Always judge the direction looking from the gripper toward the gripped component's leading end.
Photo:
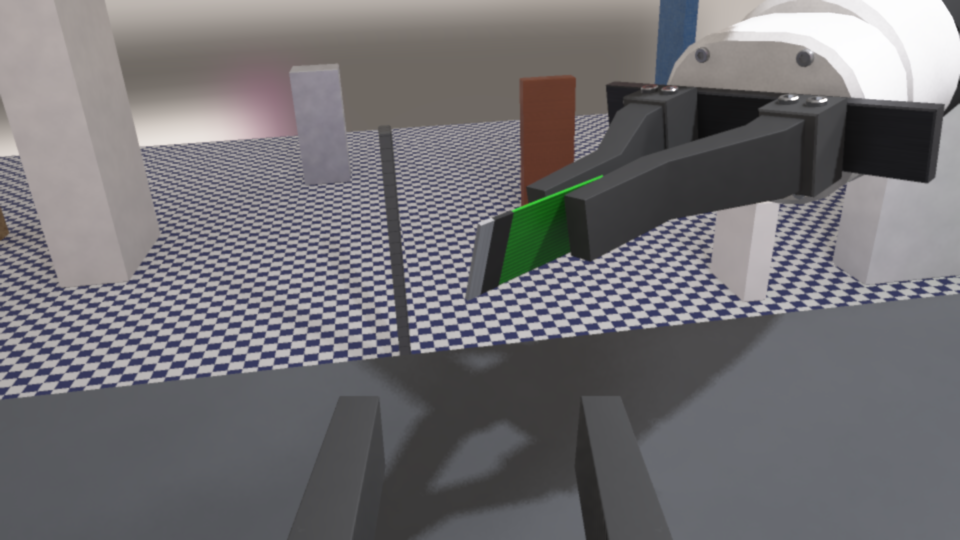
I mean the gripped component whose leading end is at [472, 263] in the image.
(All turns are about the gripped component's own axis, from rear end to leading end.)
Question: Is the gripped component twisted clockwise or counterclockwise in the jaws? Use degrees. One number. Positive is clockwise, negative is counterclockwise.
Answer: -22
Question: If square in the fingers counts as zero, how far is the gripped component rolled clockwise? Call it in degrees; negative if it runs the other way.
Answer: -22
